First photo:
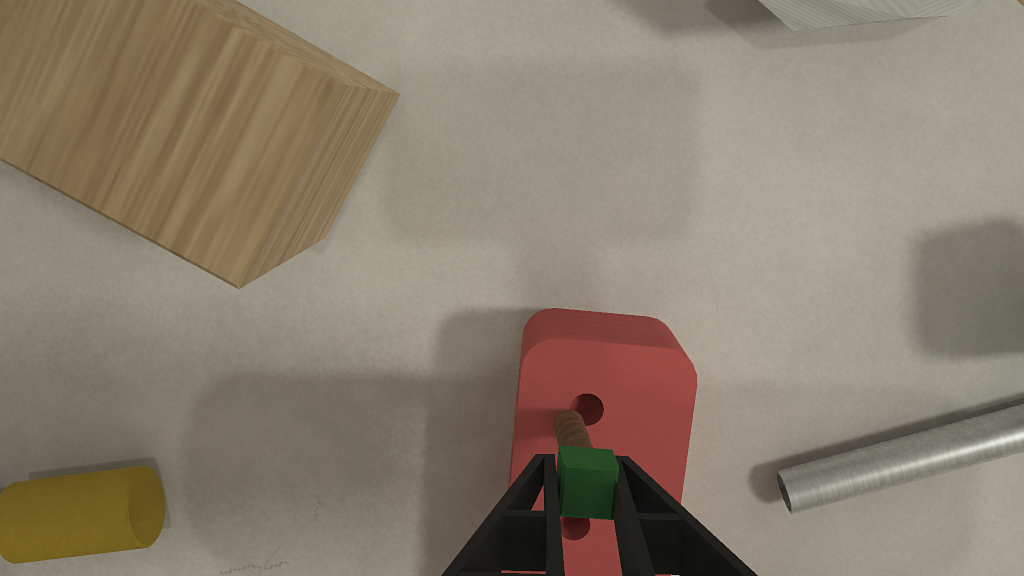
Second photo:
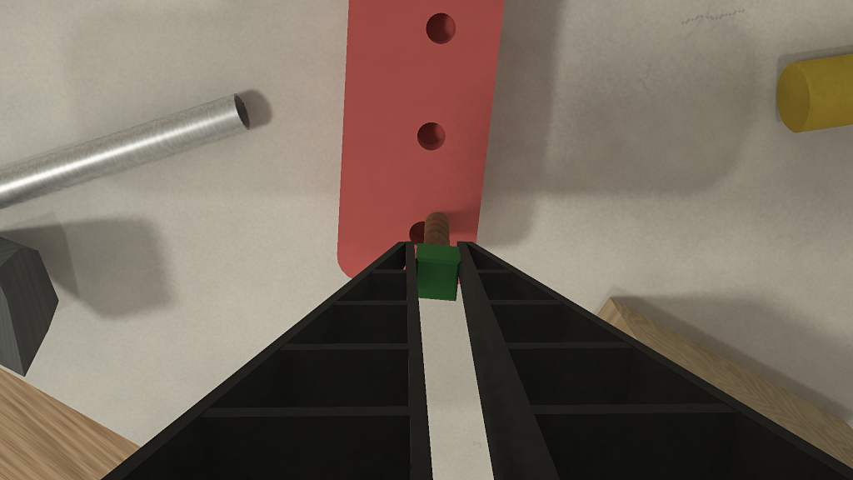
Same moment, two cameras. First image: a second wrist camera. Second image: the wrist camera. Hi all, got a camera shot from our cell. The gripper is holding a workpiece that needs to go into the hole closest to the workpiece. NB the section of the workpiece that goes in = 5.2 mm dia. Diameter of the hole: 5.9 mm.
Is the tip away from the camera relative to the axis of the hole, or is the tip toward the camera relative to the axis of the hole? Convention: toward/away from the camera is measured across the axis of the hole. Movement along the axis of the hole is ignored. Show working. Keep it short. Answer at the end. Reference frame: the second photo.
The second photo: tip at [436, 223], hole at [422, 234]
The first photo: tip at [568, 423], hole at [586, 409]
Let g be the gap along the axis, d the offset away from the second photo's camera, and s the offset to the right in the second photo
s ≈ 3.3 mm
In the second photo it looks -2.0 mm out along the axis: 0.34 g + 0.94 d - 0.03 s = -2.0
In the first photo it looks 1.8 mm out along the axis: 0.34 g - 0.94 d - 0.09 s = 1.8
Solving: g = 0.3 mm, d = -2.1 mm
Answer: Toward

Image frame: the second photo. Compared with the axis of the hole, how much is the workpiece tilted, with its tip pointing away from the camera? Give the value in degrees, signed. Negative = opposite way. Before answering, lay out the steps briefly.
Tip at [436, 223]
20 mm back along its center line: [436, 260]
If it were straight, that would be at [441, 257]
The difference has a component of 2.0 px away from the camera
At about 4.91 px/mm, that's 2.0 / 4.91 = 0.4 mm
Its tail end leans asin(0.4 / 20) = 1° that way, so its tip points toward the camera
Answer: -1

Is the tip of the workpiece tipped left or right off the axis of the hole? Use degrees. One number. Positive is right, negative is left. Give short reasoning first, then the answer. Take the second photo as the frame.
Tip at [436, 223]
20 mm back along its center line: [436, 260]
If it were straight, that would be at [441, 257]
The difference has a component of 5.6 px left
At about 5.29 px/mm, that's 5.6 / 5.29 = 1.1 mm
Its tail end leans asin(1.1 / 20) = 3° that way, so its tip points right
Answer: 3

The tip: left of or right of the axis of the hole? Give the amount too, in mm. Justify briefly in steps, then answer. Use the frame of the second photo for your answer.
Tip at [436, 223], hole at [422, 234]
Gap along the axis ≈ 0.3 mm
Pushed straight in, it lands at [436, 223]
Its miss has a component of 15.4 px right
Scale that way ≈ 4.63 px/mm
Offset = 15.4 / 4.63 = 3.3 mm
Answer: Right, 3.3 mm
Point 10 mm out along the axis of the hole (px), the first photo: [590, 430]
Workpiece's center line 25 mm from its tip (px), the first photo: [585, 480]
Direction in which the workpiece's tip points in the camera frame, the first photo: [-0.03, -0.17, 0.98]
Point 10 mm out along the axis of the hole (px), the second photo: [424, 250]
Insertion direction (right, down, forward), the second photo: [-0.03, -0.34, 0.94]
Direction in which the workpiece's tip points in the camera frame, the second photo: [0.02, -0.37, 0.93]
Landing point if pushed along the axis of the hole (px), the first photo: [568, 423]
